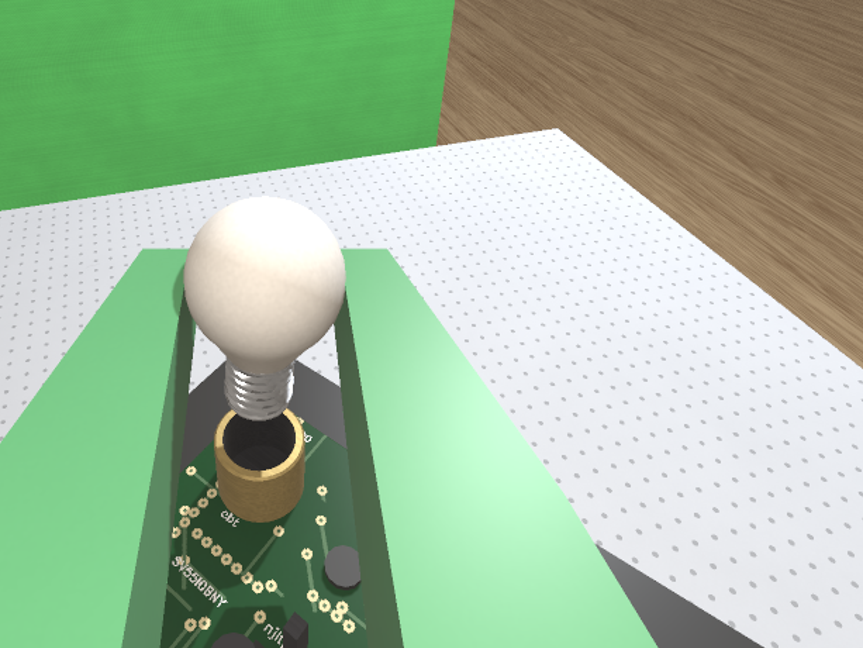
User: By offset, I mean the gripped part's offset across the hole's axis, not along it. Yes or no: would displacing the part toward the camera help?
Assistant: Yes

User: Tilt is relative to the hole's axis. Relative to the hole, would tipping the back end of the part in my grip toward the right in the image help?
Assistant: No

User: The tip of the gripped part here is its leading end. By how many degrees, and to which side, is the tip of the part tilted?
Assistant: 4° to the left
